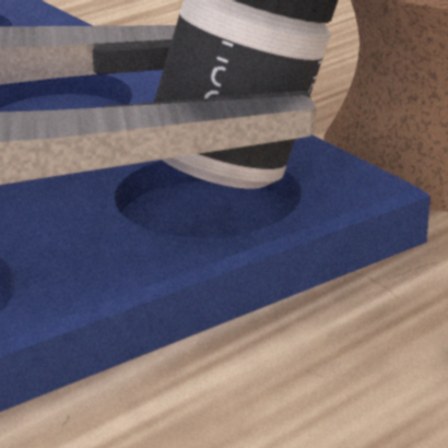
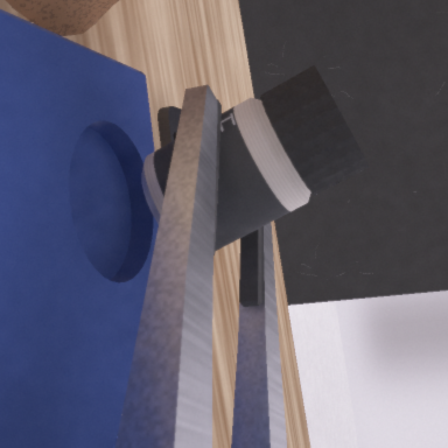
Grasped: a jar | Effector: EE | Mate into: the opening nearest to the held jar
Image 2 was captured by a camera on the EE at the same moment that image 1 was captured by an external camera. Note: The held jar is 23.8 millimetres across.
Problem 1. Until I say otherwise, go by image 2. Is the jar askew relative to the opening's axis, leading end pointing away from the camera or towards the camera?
towards

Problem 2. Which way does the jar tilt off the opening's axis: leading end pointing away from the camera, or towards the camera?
towards

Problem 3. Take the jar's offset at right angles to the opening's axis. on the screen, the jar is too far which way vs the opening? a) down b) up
a

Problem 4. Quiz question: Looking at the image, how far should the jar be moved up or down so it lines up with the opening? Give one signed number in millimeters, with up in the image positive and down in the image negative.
+3.4 mm

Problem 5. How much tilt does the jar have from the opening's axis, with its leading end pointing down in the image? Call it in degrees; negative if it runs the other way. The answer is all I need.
19

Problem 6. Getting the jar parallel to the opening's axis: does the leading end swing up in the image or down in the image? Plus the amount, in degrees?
19 degrees up

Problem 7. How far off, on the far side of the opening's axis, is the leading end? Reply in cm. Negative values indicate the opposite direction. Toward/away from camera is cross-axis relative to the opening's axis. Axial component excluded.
0.56

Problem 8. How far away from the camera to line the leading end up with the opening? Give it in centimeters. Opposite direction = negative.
-0.56
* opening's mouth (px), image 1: [207, 192]
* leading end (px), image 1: [210, 164]
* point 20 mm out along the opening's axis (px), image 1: [204, 84]
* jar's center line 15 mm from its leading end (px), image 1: [237, 78]
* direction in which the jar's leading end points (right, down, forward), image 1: [-0.27, 0.89, 0.36]
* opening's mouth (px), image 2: [116, 200]
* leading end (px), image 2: [169, 209]
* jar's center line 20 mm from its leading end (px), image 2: [253, 164]
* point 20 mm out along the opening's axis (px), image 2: [209, 186]
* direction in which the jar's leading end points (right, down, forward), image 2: [-0.87, 0.47, 0.15]
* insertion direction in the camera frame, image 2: [-0.96, 0.15, 0.25]
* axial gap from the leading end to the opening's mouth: 0.85 cm
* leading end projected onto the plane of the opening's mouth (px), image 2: [132, 215]
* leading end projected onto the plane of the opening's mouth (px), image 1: [211, 209]
